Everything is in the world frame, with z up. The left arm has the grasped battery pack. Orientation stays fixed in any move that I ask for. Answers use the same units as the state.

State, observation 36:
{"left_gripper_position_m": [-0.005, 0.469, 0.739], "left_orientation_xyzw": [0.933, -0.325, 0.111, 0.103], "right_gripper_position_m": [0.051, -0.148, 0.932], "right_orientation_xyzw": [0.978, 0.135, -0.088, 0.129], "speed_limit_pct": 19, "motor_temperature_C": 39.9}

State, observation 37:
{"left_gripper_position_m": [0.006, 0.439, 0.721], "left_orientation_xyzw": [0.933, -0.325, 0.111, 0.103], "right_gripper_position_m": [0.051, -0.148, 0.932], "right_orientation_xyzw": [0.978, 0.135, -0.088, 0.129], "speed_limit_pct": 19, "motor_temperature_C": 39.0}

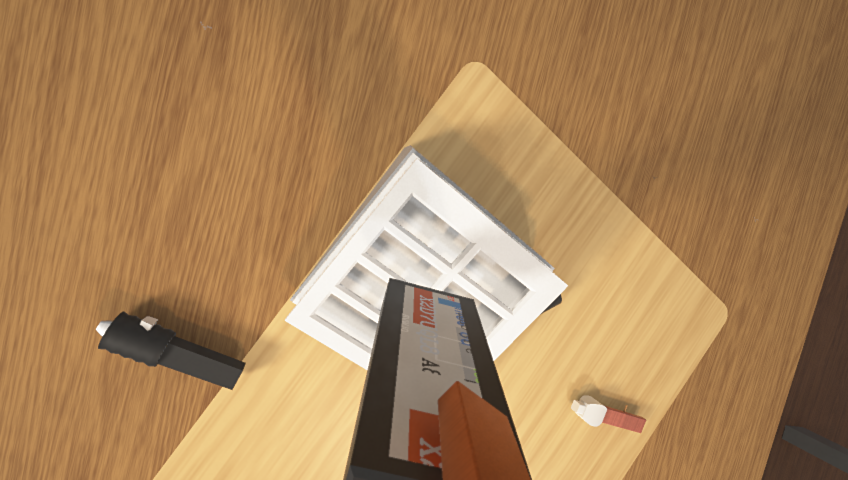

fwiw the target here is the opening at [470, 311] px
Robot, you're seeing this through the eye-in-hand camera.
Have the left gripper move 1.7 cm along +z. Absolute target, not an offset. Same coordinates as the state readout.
[0.006, 0.439, 0.738]
